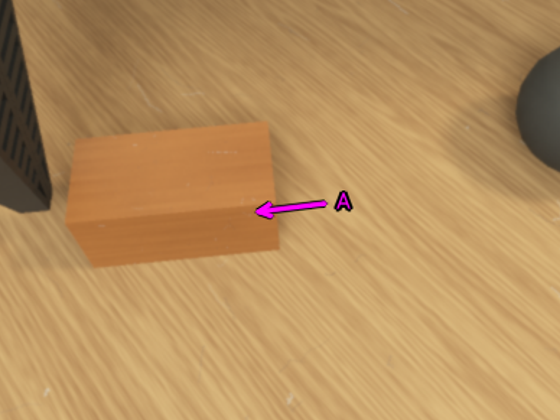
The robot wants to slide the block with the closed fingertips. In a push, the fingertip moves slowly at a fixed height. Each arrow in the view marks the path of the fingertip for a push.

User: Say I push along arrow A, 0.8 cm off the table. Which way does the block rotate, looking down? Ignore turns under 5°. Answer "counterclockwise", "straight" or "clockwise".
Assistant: straight
